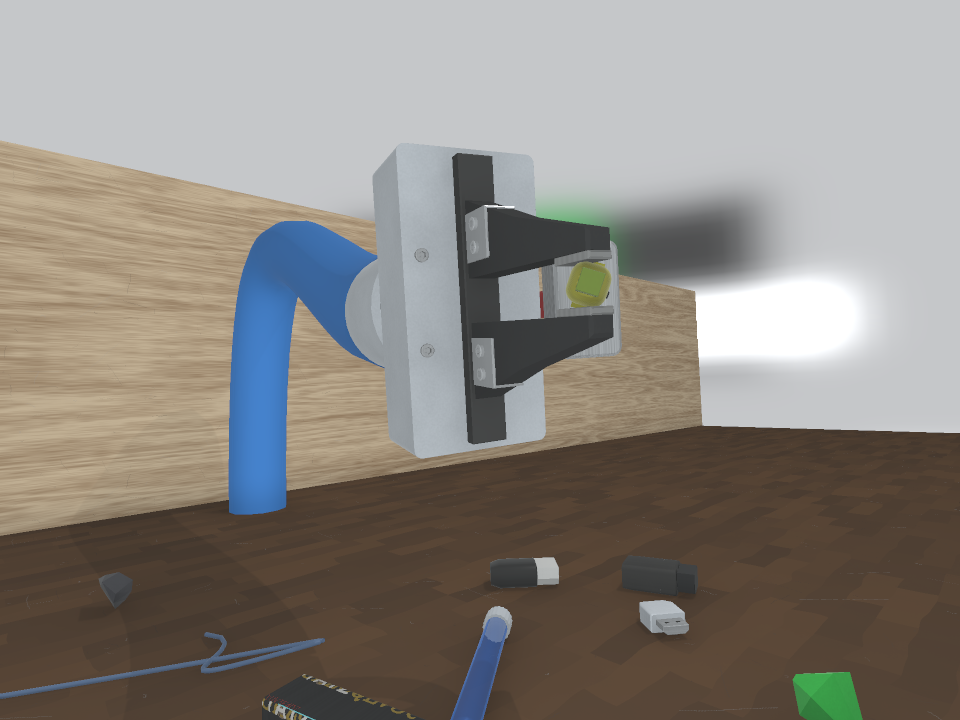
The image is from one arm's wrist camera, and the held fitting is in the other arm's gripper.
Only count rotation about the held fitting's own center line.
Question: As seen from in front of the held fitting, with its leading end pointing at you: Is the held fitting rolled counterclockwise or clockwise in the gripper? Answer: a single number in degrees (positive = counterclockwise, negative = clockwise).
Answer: -21

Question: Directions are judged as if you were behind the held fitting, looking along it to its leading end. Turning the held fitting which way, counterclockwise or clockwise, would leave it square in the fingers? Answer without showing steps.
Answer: Clockwise

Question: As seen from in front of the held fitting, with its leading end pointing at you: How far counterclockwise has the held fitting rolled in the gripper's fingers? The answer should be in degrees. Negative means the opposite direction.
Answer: -21

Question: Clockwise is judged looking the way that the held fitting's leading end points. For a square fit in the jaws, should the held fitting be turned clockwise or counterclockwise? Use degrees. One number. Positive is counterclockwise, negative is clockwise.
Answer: -21
